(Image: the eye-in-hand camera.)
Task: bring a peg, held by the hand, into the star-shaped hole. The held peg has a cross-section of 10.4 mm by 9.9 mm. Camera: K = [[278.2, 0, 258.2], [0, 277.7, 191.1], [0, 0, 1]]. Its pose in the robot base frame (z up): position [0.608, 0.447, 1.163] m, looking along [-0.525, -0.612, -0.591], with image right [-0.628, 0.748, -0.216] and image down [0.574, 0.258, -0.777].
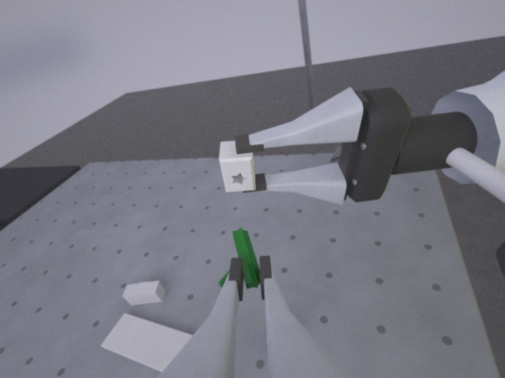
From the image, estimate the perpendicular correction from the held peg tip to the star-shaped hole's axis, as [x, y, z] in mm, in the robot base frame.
[-0.1, 2.1, 8.1]
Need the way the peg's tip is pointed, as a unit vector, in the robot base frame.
[-0.58, -0.80, 0.18]
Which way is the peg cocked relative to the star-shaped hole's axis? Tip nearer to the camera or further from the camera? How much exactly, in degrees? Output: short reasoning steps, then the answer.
Tip at (239, 232)
30 mm back along its center line: (251, 273)
If it were straight, that would be at (238, 275)
The difference has a component of 0.8 px nearer to the camera
At about 0.85 px/mm, that's 0.8 / 0.85 = 0.9 mm
Its back end leans asin(0.9 / 30) = 2° that way, so its tip points further from the camera
=> Further, 2°
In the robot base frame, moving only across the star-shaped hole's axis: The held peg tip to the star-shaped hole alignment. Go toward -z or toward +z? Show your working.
Move to the right ≈ -0.6 mm, along [-0.66, 0.70, -0.26]
Move further from the camera ≈ -8.4 mm, along [0.06, -0.30, -0.95]
z: -0.6 × -0.26 + -8.4 × -0.95 = 8.1 mm
=> +z
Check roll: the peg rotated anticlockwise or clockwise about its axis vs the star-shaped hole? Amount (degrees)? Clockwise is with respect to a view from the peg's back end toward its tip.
Clockwise, 2°
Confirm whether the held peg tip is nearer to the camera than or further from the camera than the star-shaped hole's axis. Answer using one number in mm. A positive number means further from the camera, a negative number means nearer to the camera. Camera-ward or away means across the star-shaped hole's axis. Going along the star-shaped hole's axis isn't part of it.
8.4
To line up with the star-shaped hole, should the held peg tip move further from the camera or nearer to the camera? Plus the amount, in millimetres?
Nearer, 8.4 mm
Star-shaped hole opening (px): (238, 179)
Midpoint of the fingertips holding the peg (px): (251, 266)
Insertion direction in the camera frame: [-0.04, -0.72, 0.70]
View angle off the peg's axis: 53°
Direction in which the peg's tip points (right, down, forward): [-0.27, -0.68, 0.68]
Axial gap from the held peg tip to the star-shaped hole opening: 41.6 mm
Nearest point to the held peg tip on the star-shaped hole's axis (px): (238, 224)
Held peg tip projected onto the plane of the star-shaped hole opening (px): (239, 187)
